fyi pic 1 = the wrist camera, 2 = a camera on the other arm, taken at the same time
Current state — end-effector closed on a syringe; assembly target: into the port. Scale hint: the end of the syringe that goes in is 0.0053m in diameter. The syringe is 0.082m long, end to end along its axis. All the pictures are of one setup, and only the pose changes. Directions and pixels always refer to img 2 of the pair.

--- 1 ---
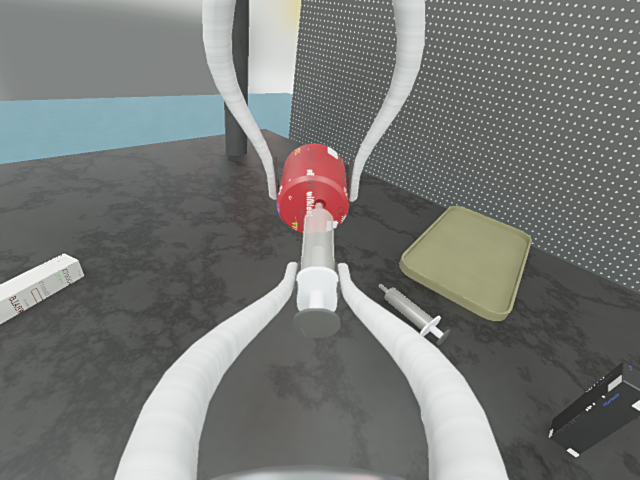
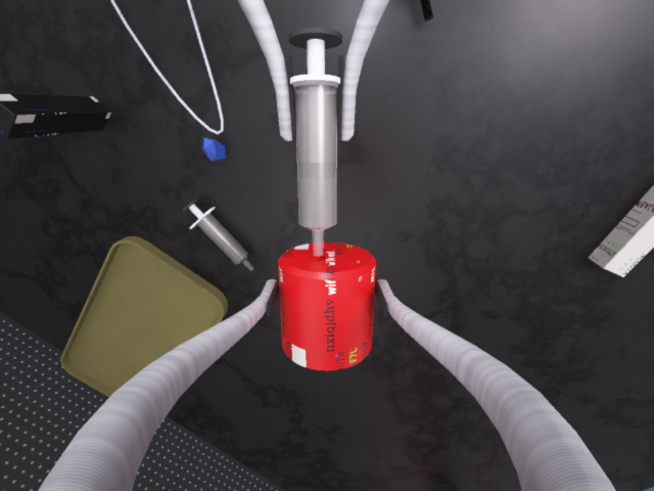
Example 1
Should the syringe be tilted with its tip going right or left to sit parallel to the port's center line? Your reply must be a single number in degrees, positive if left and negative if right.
0.1

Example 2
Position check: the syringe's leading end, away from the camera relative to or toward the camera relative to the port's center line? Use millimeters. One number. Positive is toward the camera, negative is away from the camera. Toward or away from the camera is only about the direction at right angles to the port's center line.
0.1

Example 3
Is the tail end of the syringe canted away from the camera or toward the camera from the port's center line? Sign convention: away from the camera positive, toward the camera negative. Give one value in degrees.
0.0
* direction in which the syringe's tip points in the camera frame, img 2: [0.00, 0.95, 0.31]

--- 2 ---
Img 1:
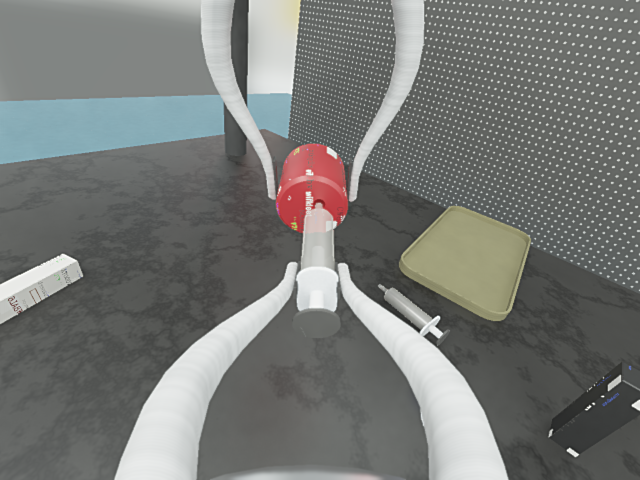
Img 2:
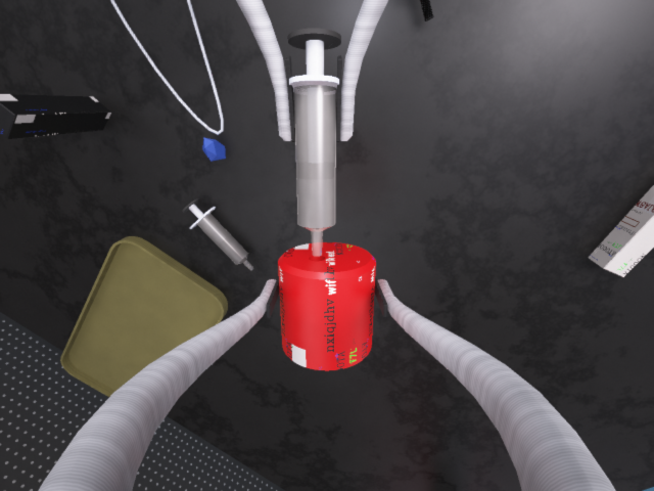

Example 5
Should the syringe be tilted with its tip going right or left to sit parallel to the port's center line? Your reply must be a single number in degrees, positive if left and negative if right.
0.0

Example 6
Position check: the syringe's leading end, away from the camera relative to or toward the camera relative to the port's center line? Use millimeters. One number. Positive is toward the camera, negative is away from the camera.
0.0

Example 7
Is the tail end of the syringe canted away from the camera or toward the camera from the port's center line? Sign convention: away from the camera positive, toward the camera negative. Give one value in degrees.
0.0
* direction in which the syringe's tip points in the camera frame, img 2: [0.00, 0.95, 0.31]

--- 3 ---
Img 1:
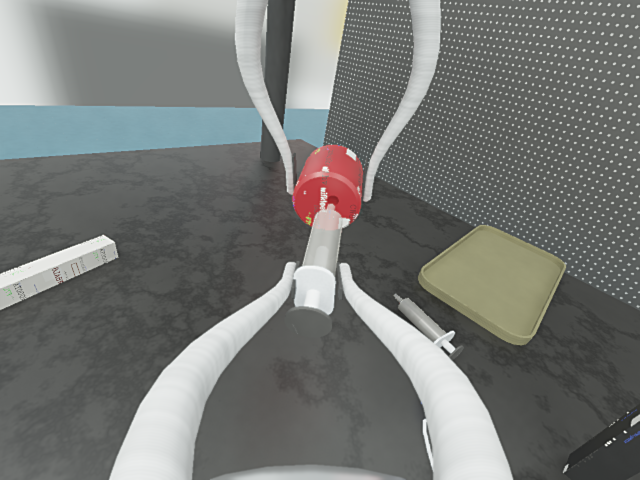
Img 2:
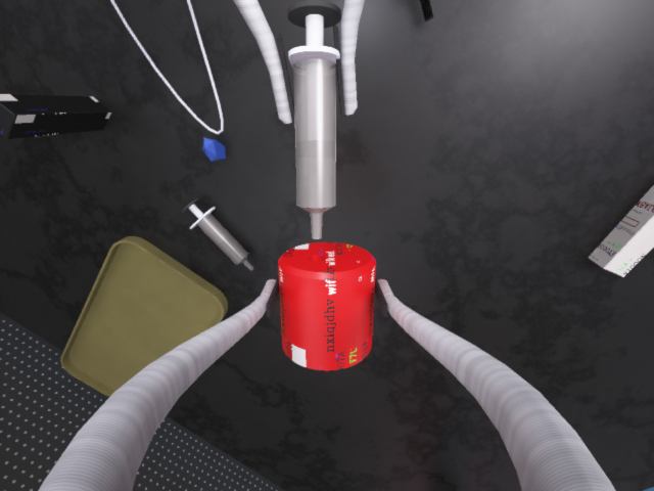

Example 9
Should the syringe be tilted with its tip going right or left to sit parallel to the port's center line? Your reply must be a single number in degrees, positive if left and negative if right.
-0.1

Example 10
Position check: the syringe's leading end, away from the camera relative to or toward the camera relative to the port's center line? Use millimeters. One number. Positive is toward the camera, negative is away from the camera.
1.4

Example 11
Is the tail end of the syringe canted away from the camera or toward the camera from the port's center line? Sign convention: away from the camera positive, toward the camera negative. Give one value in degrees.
2.2
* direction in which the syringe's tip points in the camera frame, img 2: [0.00, 0.96, 0.27]
